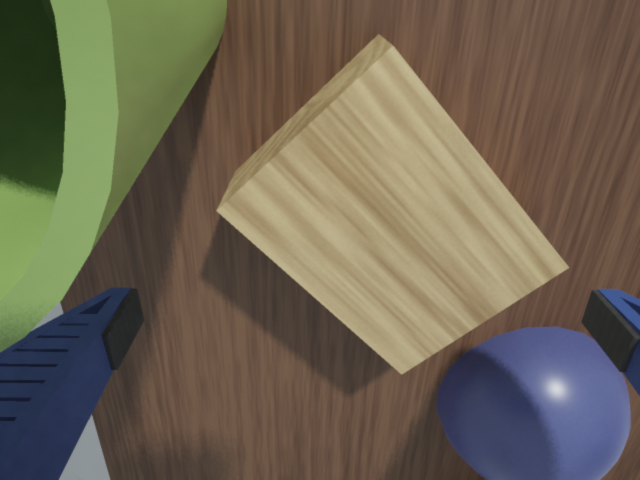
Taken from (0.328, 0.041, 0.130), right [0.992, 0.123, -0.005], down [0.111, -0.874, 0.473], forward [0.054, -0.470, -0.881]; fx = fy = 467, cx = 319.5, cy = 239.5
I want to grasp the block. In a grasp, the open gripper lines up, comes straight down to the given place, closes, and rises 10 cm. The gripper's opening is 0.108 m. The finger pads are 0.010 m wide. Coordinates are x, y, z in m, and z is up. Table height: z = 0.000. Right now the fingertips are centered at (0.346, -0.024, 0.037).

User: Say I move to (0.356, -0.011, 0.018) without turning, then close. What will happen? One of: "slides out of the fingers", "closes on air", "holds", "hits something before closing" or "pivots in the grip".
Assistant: holds
